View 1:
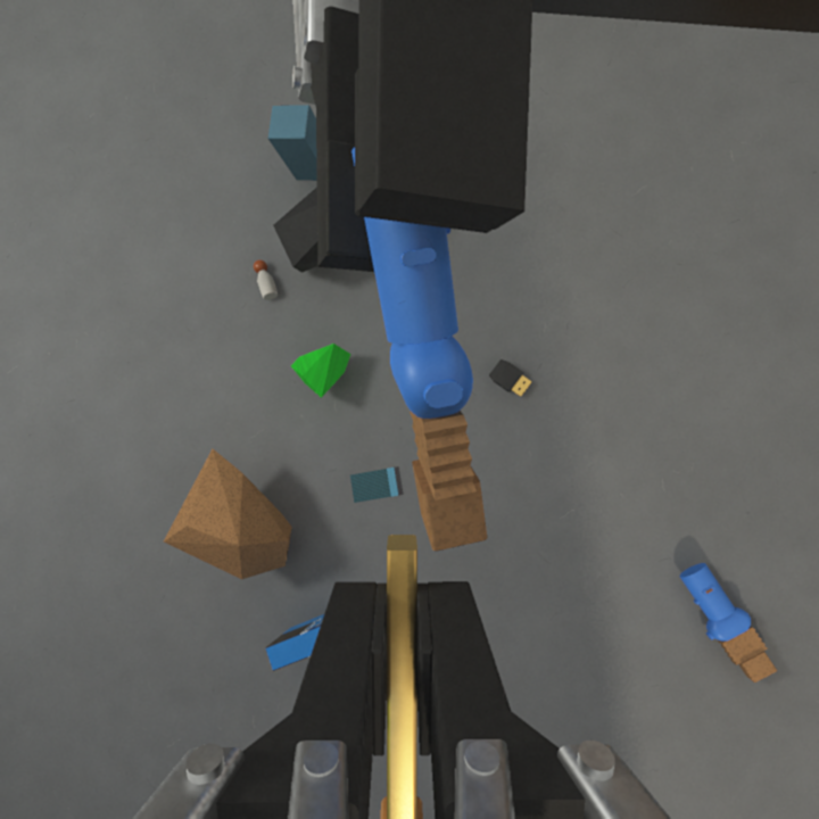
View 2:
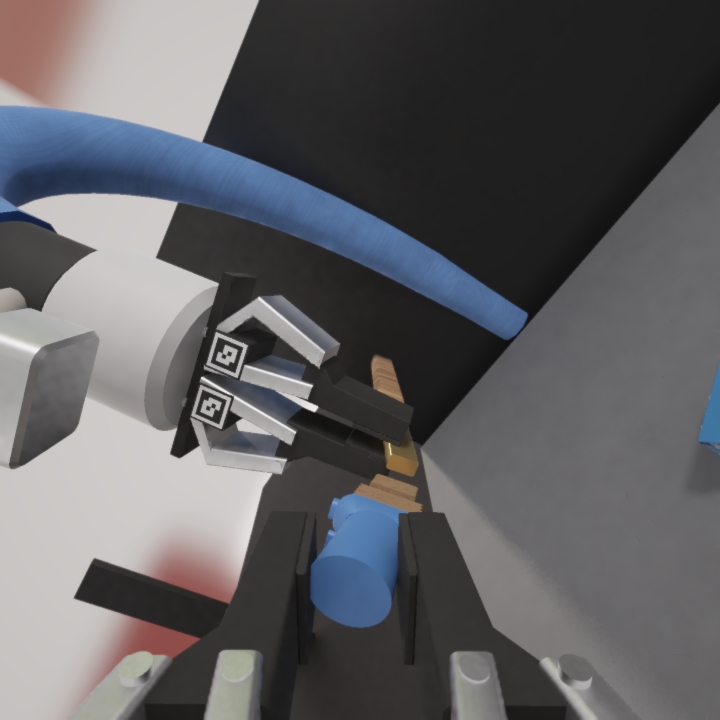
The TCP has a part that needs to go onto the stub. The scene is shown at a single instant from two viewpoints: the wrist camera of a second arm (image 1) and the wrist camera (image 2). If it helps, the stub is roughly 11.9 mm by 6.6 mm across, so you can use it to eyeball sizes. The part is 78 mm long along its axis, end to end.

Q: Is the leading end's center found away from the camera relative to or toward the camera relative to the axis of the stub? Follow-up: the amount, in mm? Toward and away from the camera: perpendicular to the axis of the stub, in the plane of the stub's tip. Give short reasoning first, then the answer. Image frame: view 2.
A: View 2: leading end at [393, 494], stub at [402, 465]
View 1: leading end at [452, 525], stub at [402, 542]
Let g be the gap along the axis, d the offset away from view 2's camera, and s the offset to the right in view 2
s ≈ -5.5 mm
In view 2 it looks 10.3 mm out along the axis: 0.46 g + 0.89 d + 0.03 s = 10.3
In view 1 it looks 3.6 mm out along the axis: 0.96 g + 0.14 d + 0.25 s = 3.6
Solving: g = 3.8 mm, d = 9.8 mm
Answer: away, 9.8 mm
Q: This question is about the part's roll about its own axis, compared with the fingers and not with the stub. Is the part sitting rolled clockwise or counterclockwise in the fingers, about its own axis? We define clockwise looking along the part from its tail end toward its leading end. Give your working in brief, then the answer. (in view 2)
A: Across its leading end, its midline runs from [372, 487] to [414, 502]
Square in the fingers, that would run from [371, 493] to [415, 496]
So it's rolled about 16° clockwise
Answer: clockwise
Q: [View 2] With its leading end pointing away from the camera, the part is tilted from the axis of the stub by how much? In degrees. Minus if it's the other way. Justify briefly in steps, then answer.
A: Leading end at [393, 494]
50 mm back along its center line: [370, 543]
If it were straight, that would be at [406, 588]
The difference has a component of 43.7 px toward the camera
At about 3.07 px/mm, that's 43.7 / 3.07 = 14.2 mm
Its tail end leans asin(14.2 / 50) = 16° that way, so its leading end points away from the camera
Answer: 16
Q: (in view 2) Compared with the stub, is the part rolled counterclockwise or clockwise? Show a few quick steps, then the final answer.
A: Across its leading end, its midline runs from [372, 487] to [414, 502]
Matched to the stub, that would run from [373, 485] to [413, 503]
So it's rolled about 5° counterclockwise
Answer: counterclockwise
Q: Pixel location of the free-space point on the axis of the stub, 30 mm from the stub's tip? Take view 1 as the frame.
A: [402, 408]
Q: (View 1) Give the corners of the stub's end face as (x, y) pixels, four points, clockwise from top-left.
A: [388, 534], [416, 534], [417, 550], [386, 550]
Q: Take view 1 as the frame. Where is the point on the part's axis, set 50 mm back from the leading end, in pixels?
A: [417, 302]
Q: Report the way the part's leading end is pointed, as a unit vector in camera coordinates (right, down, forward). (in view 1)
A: [0.16, 0.94, 0.31]
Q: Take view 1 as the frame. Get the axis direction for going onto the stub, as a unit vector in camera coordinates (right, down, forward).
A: [0.00, 1.00, 0.03]
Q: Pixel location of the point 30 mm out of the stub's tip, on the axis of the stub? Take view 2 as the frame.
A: [411, 507]
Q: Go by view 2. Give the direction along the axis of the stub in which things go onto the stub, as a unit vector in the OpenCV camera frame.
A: [0.00, -0.23, 0.97]
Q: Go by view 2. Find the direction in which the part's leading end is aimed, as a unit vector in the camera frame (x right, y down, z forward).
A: [0.20, 0.03, 0.98]
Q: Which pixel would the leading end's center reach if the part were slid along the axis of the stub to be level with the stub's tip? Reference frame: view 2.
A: [392, 489]
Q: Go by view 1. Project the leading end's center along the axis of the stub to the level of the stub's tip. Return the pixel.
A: [452, 541]
